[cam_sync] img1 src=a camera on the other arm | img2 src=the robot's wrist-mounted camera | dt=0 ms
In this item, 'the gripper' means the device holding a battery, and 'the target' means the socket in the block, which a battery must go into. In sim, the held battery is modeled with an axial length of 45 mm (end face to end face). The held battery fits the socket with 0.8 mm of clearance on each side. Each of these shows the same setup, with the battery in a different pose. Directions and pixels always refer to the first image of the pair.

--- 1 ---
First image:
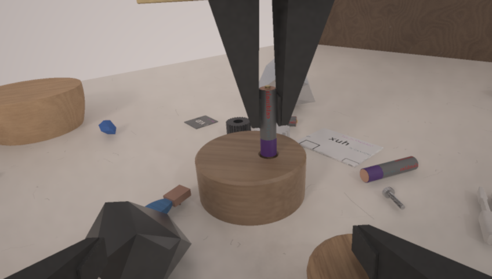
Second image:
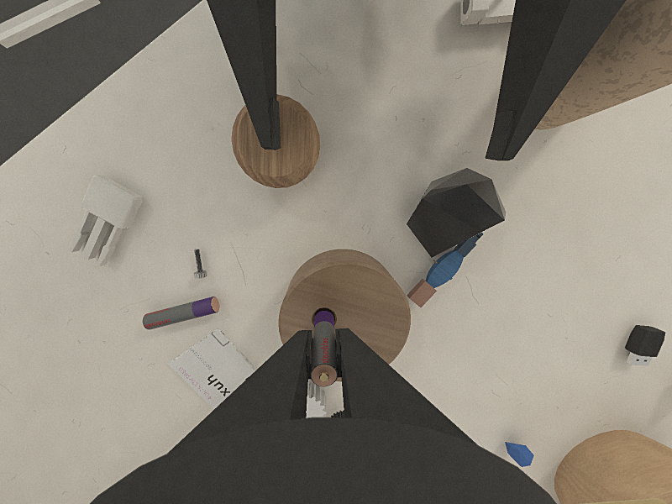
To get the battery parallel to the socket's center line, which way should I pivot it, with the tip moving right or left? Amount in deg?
0 degrees
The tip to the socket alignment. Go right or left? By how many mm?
0.0 mm
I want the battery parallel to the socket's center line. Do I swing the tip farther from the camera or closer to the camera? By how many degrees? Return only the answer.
0 degrees

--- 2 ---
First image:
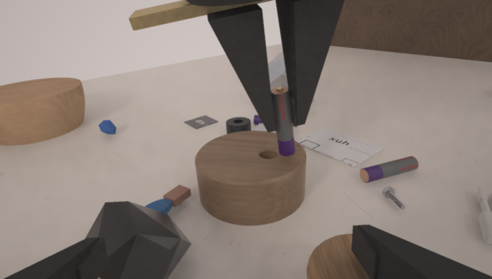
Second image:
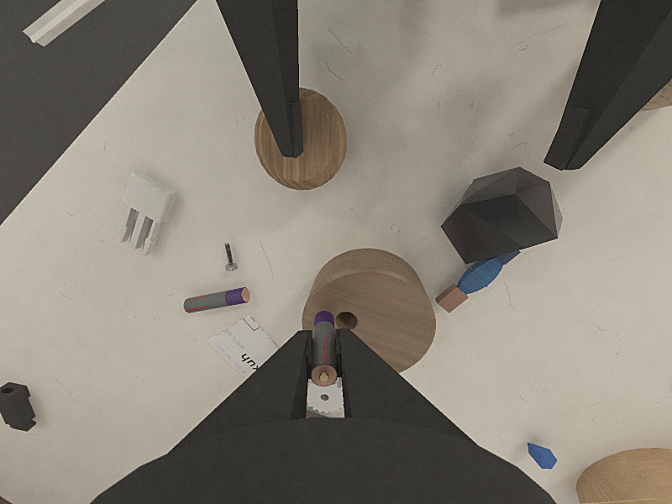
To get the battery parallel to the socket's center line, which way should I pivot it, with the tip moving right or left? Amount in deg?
6 degrees left
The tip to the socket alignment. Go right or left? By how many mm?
12.0 mm left
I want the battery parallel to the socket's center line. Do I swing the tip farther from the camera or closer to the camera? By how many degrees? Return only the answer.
10 degrees closer
